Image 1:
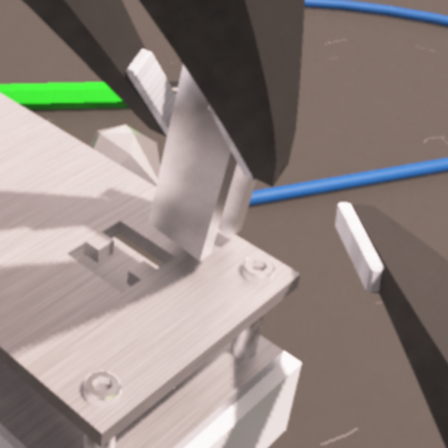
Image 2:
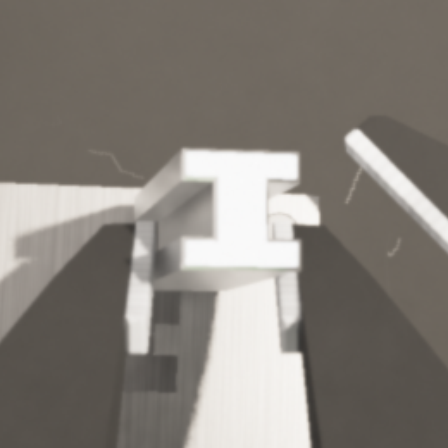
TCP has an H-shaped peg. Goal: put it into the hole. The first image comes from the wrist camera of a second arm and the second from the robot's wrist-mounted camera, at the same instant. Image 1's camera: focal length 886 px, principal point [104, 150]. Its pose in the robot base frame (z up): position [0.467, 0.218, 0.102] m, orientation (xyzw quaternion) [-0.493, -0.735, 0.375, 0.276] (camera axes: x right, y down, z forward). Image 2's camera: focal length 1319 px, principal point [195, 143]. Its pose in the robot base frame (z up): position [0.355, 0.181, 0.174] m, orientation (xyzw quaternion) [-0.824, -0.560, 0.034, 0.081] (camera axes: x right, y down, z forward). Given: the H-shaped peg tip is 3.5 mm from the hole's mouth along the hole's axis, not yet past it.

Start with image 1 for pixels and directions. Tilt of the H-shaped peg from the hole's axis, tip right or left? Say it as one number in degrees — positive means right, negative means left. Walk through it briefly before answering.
Tip at [194, 228]
20 mm back along its center line: [216, 145]
If it were straight, that would be at [205, 138]
The difference has a component of 11.3 px right
At about 5.84 px/mm, that's 11.3 / 5.84 = 1.9 mm
Its back end leans asin(1.9 / 20) = 5° that way, so its tip points left
Final answer: -5
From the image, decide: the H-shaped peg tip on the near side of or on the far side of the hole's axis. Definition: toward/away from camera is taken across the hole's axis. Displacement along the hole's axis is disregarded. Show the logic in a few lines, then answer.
Tip at [194, 228], hole at [120, 255]
Gap along the axis ≈ 3.5 mm
Pushed straight in, it lands at [192, 242]
Its miss has a component of 19.9 px to the far side
Scale that way ≈ 3.52 px/mm
Offset = 19.9 / 3.52 = 5.7 mm
Final answer: Far side
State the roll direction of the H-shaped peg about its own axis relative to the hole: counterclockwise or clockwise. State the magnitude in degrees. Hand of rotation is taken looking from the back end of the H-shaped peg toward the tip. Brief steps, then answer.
Across its tip, its midline runs from [171, 211] to [218, 245]
Matched to the hole, that would run from [171, 210] to [217, 245]
So it's rolled about 2° counterclockwise
Final answer: Counterclockwise, 2 degrees
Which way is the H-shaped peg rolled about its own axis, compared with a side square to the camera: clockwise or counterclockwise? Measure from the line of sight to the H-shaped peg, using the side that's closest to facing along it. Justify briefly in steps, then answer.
Across its tip, its midline runs from [171, 211] to [218, 245]
Square to the camera, that would run from [164, 219] to [224, 236]
So it's rolled about 29° clockwise
Final answer: Clockwise
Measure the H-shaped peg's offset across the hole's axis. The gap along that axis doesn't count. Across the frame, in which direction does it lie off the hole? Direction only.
right
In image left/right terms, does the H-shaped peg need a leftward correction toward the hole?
Yes
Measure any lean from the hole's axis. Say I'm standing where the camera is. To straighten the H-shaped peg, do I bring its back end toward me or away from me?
Away
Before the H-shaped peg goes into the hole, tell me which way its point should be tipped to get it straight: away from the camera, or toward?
Toward
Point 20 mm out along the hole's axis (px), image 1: [126, 166]
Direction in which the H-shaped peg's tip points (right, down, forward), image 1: [-0.12, 0.76, 0.64]
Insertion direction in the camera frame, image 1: [-0.04, 0.82, 0.57]
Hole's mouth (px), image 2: [126, 338]
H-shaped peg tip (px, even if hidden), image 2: [179, 244]
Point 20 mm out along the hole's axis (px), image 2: [123, 333]
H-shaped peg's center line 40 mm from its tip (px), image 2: [237, 211]
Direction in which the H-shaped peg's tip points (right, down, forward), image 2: [-0.16, 0.16, 0.97]
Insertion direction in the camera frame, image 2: [-0.03, 0.17, 0.98]
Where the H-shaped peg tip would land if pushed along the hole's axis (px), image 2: [179, 246]
